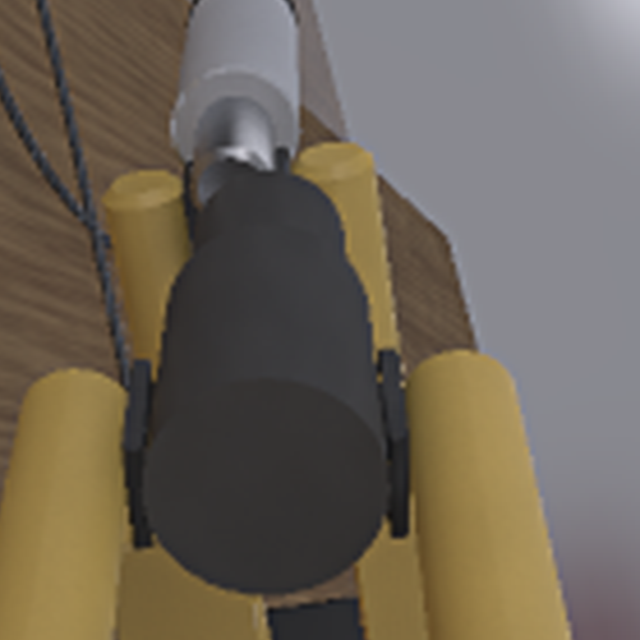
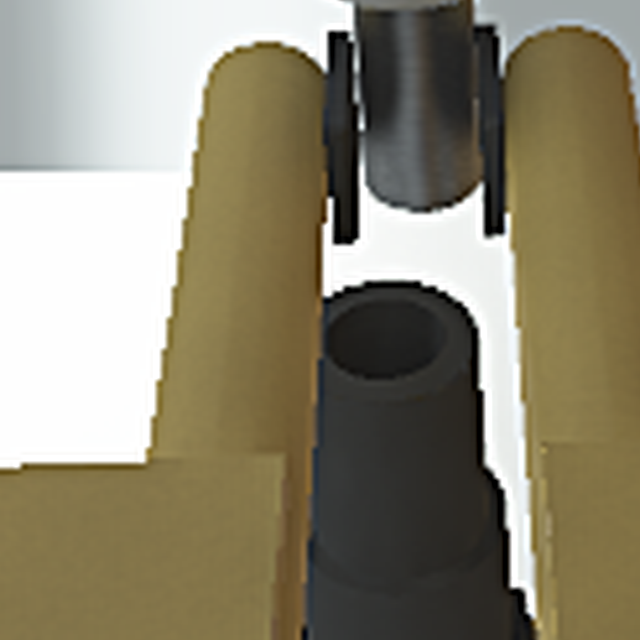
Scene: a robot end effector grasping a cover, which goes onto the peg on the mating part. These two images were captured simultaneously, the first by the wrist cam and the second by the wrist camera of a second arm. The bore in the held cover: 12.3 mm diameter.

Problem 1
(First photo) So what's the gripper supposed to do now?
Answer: Shift the cover 5 mm to the left. Then guide it straight on.
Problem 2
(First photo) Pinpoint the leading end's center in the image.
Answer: [268, 241]
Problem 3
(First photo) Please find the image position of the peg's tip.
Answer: [231, 189]
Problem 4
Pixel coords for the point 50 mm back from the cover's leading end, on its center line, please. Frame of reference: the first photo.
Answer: [266, 420]
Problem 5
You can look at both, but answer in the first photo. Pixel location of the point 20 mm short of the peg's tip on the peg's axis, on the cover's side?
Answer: [227, 243]
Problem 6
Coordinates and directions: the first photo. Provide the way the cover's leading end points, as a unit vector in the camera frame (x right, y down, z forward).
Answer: [0.02, -0.44, 0.90]
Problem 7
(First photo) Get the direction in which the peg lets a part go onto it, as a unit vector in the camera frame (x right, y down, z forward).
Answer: [0.01, -0.44, 0.90]
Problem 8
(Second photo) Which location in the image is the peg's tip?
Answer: [424, 185]
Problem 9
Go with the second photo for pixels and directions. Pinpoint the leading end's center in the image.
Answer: [384, 338]
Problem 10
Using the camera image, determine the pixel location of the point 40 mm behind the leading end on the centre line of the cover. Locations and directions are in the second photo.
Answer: [408, 606]
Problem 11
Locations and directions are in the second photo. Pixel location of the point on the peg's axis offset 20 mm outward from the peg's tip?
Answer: [434, 342]
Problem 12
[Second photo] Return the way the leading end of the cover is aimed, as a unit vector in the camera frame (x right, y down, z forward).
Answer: [-0.07, -0.82, -0.57]
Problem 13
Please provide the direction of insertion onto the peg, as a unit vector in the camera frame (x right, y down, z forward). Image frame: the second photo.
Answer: [-0.07, -0.82, -0.57]
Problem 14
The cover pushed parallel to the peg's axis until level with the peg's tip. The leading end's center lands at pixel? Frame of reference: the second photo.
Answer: [372, 196]
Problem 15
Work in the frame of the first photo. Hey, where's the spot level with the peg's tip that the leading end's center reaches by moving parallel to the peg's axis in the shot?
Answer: [269, 192]
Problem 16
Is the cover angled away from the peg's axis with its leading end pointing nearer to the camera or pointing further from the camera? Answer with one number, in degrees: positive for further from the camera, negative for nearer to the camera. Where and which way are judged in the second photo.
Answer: 0.0
